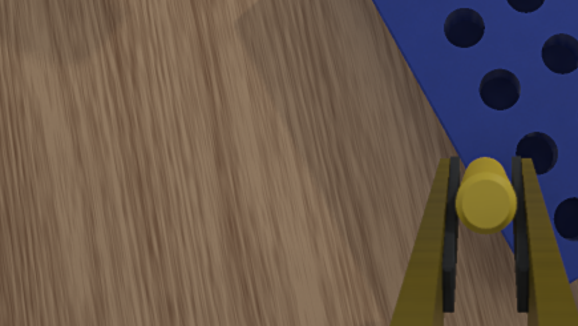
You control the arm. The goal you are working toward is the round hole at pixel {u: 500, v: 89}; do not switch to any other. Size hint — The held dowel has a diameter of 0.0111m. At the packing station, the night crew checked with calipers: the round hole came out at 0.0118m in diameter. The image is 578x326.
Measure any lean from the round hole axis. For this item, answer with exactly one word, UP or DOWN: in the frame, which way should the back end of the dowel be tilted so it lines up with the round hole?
UP

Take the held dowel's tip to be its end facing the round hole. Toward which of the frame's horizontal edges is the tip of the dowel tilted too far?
Toward the top edge

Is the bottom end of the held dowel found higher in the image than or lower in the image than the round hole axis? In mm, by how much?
24.5 mm lower
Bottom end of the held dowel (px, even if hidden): x=485, y=177
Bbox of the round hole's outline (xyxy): [479, 68, 520, 110]
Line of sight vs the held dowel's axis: 4°

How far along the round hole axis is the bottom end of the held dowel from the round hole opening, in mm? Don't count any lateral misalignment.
Unclear when looking along the axis: probably 0 to 13 mm. A side view would settle it.
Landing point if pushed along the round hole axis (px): x=485, y=178
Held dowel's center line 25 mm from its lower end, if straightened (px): x=484, y=175
